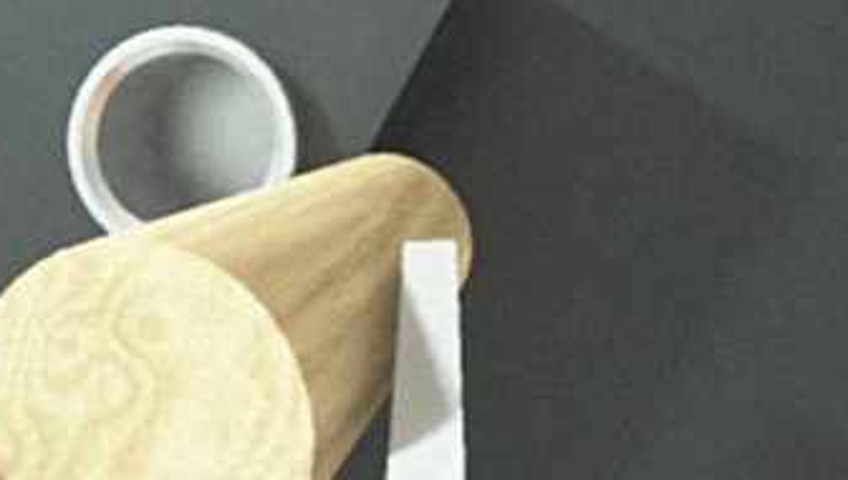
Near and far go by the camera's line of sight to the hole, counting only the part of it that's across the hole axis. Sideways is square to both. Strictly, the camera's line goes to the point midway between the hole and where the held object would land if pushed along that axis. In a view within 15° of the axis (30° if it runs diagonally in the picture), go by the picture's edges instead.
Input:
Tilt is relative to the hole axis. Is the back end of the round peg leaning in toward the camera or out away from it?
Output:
away
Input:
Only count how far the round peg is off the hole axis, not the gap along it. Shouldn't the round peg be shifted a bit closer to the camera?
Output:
No
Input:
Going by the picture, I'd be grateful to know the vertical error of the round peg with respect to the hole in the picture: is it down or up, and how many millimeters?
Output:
Down, 30 mm
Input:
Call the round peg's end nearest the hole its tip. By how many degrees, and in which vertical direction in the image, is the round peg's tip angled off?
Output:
3° down
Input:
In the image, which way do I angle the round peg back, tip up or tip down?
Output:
Tip up
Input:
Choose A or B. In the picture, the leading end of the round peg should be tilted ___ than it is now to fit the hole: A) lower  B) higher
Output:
B
